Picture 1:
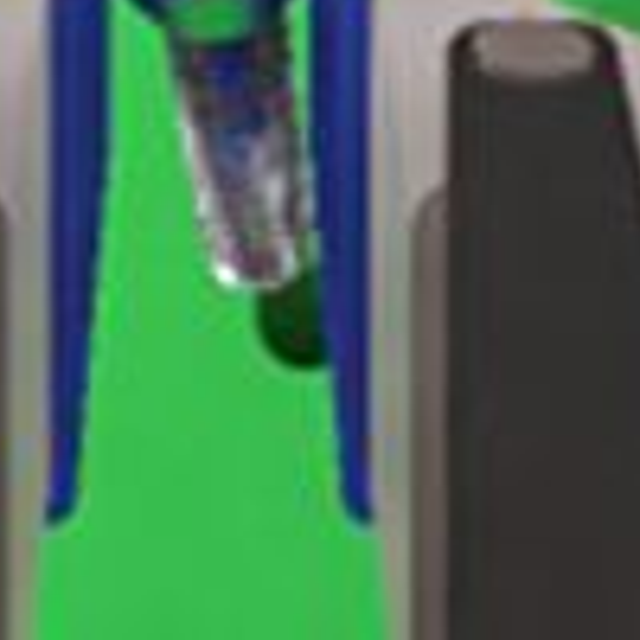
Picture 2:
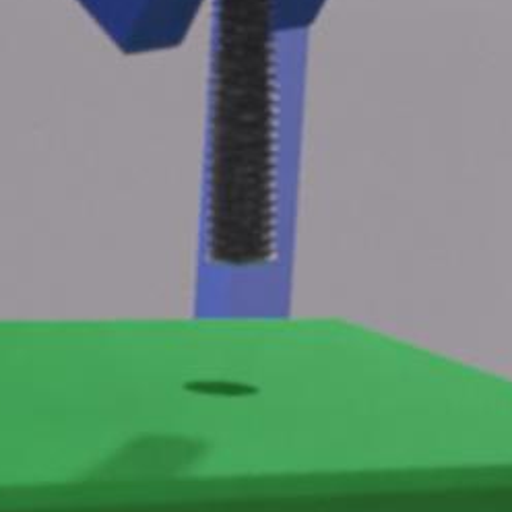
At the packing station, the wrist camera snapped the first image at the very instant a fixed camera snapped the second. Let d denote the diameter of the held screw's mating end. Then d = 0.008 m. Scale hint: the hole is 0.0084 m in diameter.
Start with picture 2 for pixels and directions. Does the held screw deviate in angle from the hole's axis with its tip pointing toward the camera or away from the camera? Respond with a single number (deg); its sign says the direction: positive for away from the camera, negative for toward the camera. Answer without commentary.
3
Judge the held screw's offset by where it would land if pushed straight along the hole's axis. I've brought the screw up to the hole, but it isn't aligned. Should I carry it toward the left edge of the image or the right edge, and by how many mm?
The left edge, 1.2 mm
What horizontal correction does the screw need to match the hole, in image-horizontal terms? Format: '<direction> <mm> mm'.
left 1.2 mm
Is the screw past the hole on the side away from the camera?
Yes
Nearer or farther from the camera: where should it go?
nearer
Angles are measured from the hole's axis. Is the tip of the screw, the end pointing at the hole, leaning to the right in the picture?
Yes
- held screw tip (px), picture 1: (257, 233)
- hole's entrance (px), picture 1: (307, 309)
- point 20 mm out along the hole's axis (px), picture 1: (273, 190)
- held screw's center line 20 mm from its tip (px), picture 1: (237, 98)
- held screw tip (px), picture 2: (240, 259)
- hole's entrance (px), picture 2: (220, 388)
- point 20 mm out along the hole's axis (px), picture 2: (232, 203)
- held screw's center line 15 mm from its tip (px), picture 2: (242, 120)
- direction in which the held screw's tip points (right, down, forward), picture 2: [-0.01, 0.99, 0.17]
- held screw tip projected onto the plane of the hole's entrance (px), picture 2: (232, 386)
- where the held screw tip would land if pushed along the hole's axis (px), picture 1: (282, 313)
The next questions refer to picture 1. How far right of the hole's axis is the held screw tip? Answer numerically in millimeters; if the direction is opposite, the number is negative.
-1.9
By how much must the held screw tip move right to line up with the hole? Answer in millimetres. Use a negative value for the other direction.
1.9
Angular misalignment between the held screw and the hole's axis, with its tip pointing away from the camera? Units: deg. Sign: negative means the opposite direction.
1
